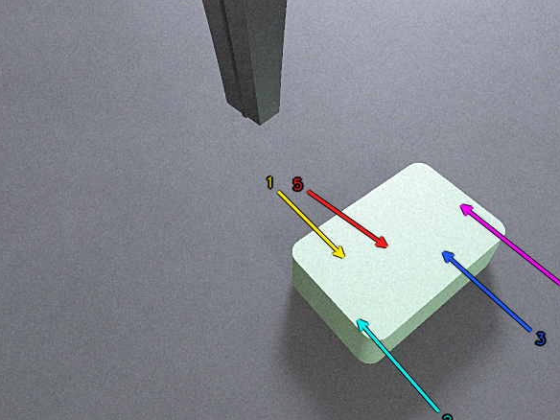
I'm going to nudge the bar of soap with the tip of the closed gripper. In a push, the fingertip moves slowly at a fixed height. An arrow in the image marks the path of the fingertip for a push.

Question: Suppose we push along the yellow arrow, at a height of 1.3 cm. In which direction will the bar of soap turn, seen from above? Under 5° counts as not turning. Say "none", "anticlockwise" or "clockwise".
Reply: anticlockwise
